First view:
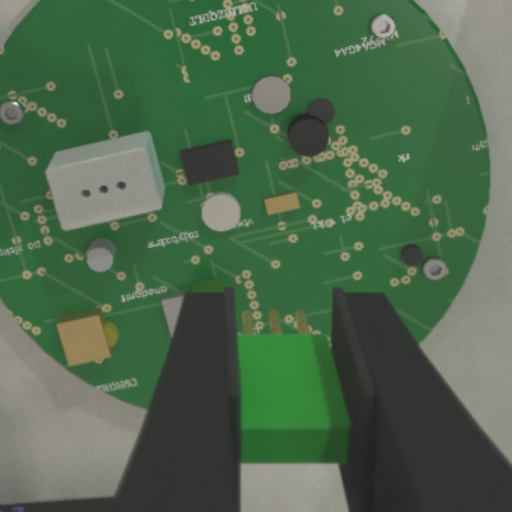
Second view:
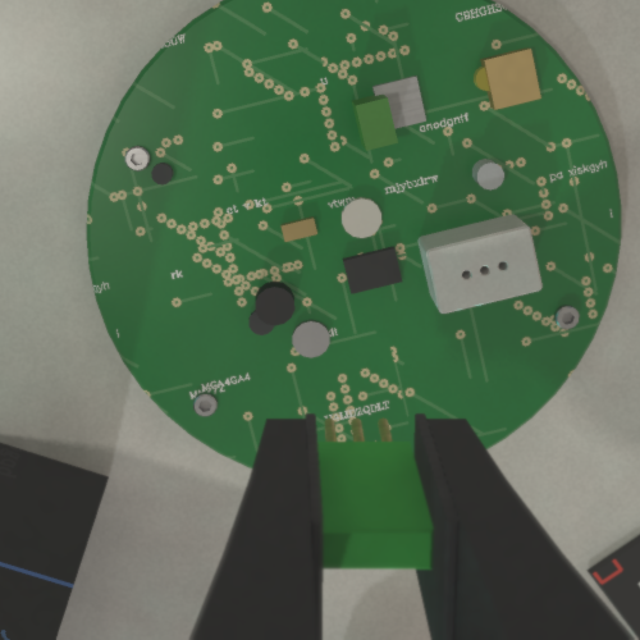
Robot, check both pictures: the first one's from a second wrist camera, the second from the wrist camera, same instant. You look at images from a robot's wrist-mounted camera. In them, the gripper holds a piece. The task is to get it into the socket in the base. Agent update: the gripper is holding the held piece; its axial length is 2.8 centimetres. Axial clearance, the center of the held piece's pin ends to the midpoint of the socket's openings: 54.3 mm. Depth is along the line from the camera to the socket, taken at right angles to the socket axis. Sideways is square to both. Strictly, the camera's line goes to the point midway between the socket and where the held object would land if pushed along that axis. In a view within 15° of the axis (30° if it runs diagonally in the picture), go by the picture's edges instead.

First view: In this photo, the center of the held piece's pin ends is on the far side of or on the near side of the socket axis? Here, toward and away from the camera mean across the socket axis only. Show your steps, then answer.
The first view: leading end at (273, 314), socket at (103, 190)
The second view: leading end at (356, 423), socket at (484, 270)
Let g be the gap along the axis, d the offset away from the first view's camera, and s the offset to the right in the first view
s ≈ 28.6 mm
In the first view it looks 8.7 mm out along the axis: 0.39 g + 0.9 d - 0.19 s = 8.7
In the second view it looks 5.2 mm out along the axis: 0.36 g - 0.65 d - 0.67 s = 5.2
Solving: g = 53.9 mm, d = -7.6 mm
Answer: near side
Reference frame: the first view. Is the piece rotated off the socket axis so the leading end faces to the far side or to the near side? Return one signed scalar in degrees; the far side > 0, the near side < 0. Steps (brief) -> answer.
If it were straight, the piece would be seen about 29° from end-on
It's seen about 28° from end-on
Its back end leans 29 - 28 = 1° to the near side, so its leading end points to the far side
Answer: 1
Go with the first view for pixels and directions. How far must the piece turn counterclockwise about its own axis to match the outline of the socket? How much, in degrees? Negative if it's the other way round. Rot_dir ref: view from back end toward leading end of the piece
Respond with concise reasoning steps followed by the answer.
Across its leading end, its midline runs from (242, 314) to (305, 314)
Matched to the socket, that would run from (243, 321) to (304, 307)
So it's rolled about 14° clockwise
Answer: 14
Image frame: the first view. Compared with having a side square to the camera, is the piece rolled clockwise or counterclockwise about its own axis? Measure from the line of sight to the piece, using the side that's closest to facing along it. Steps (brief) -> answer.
Across its leading end, its midline runs from (242, 314) to (305, 314)
Square to the camera, that would run from (242, 319) to (304, 310)
So it's rolled about 9° clockwise
Answer: clockwise
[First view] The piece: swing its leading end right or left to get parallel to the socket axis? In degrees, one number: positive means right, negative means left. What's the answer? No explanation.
1
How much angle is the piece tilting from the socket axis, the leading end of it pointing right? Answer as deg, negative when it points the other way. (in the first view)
-1
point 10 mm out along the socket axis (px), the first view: (96, 211)
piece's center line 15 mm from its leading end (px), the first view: (283, 377)
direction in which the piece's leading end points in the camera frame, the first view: [0.00, -0.18, 0.98]
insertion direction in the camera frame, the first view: [0.02, -0.20, 0.98]
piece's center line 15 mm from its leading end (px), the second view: (366, 483)
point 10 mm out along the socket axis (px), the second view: (497, 286)
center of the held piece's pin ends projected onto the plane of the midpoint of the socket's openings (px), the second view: (328, 294)
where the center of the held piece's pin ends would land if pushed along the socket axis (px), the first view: (258, 169)
